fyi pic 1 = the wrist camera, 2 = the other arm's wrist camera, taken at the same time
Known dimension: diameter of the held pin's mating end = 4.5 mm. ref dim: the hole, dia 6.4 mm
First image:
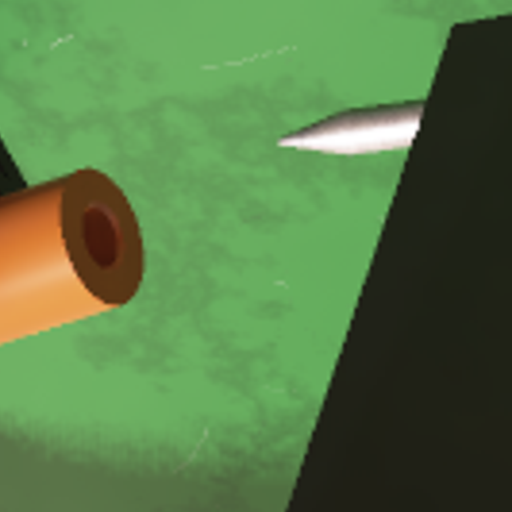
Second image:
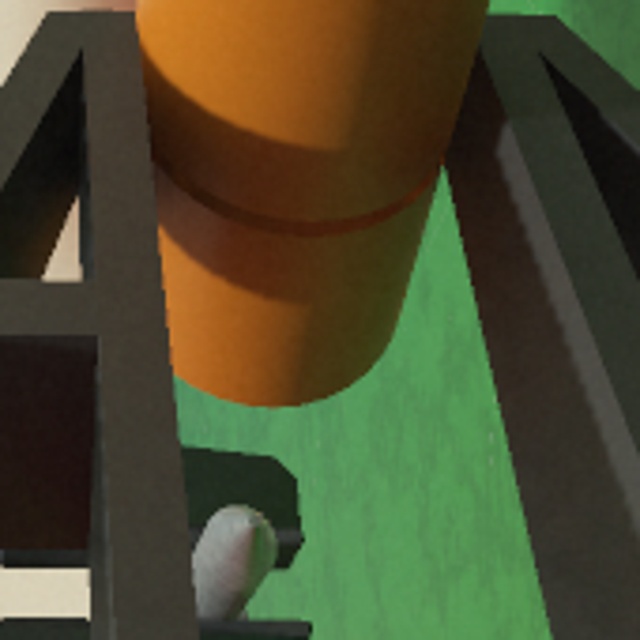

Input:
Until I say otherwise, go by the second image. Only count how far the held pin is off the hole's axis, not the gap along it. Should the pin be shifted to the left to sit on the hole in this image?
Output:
Yes
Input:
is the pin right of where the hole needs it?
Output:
yes
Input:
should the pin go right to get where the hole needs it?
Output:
no
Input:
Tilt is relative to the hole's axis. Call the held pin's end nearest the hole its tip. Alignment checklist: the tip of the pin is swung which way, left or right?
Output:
right
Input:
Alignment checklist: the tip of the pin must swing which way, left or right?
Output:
left
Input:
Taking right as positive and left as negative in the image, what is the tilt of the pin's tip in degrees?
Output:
4.1°
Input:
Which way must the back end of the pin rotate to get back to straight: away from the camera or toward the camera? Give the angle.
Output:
Toward the camera, 11.6°
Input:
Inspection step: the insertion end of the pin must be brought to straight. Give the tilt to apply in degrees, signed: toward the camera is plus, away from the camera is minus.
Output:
-11.6°
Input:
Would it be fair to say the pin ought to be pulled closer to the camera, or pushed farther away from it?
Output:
pushed
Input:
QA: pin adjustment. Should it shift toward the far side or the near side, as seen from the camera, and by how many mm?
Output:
Far side, 2 mm
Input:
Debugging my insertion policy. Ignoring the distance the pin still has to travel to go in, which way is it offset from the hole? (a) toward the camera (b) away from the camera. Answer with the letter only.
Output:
a
